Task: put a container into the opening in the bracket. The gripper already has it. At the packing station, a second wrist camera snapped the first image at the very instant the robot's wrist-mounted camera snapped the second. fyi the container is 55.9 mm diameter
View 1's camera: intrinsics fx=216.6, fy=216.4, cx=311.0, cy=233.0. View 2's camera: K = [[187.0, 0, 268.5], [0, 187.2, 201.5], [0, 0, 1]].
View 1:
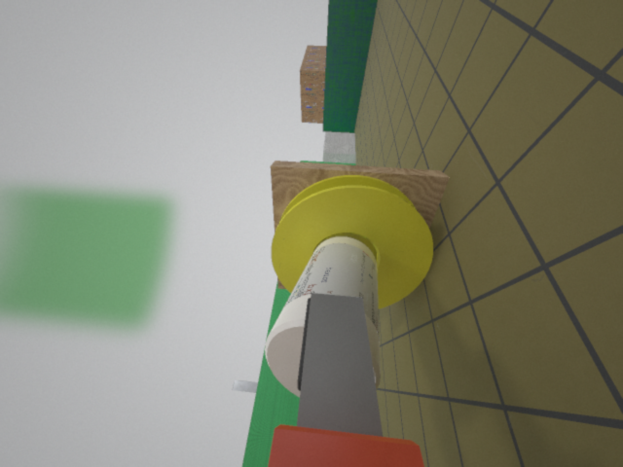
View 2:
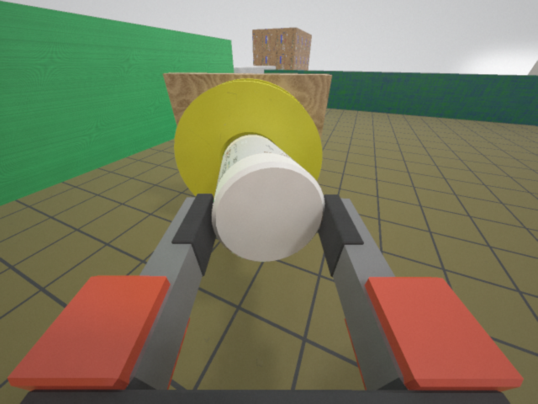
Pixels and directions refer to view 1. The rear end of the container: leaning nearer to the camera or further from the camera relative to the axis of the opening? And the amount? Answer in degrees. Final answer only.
11° nearer
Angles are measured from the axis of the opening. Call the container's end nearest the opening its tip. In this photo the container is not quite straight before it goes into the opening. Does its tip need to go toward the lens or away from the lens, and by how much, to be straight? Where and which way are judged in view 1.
Toward the lens, 11°
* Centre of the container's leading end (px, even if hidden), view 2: (252, 165)
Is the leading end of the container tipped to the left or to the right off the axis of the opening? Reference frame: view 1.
Right
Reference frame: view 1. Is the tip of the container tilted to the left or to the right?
The tip is tilted to the right.
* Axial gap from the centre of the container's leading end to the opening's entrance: 9.3 mm
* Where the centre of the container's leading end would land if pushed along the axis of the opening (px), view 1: (343, 258)
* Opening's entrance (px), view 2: (250, 163)
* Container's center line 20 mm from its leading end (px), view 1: (340, 278)
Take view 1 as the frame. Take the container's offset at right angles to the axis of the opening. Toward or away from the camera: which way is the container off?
Toward the camera
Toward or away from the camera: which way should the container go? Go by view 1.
Away from the camera
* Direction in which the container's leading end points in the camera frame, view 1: [0.25, -0.37, 0.90]
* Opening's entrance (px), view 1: (345, 260)
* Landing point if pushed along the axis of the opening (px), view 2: (253, 161)
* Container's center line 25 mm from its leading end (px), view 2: (255, 173)
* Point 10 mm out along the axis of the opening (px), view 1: (345, 268)
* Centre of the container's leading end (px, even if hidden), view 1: (343, 265)
